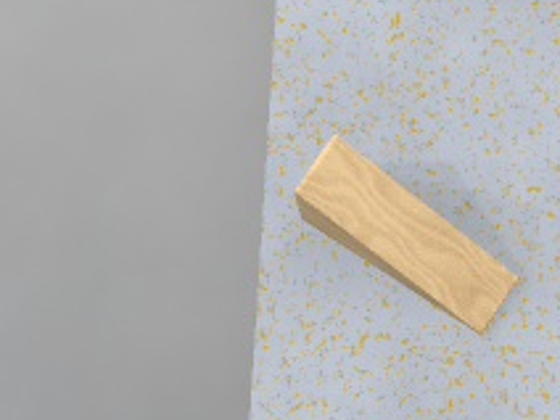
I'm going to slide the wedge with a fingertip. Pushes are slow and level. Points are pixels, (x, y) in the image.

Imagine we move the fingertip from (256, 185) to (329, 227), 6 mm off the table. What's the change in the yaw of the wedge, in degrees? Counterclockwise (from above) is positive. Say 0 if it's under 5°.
9
